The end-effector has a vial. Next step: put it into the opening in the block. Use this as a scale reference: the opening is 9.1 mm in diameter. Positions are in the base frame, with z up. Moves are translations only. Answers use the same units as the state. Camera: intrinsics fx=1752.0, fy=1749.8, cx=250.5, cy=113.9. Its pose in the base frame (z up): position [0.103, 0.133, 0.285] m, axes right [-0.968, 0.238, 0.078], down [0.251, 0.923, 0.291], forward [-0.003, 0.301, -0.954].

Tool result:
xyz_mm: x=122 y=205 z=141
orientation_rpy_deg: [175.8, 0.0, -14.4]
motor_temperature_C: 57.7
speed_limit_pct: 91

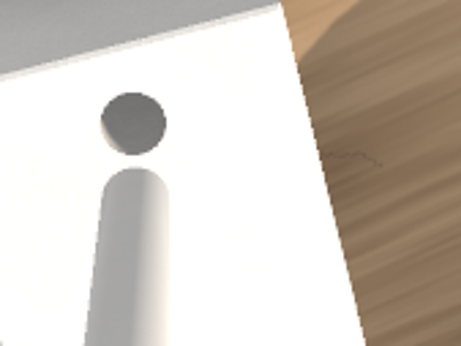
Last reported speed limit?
91%
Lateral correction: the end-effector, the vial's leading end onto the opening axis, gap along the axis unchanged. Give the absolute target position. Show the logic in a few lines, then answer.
Now at x=122 y=205 z=141
Move by x=-1 y=-3 z=0
x: 122 - 1 = 121
y: 205 - 3 = 202
z: 141 + 0 = 141
Answer: x=121 y=202 z=141
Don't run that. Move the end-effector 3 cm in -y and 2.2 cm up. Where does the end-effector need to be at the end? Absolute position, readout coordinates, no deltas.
x=122 y=175 z=163
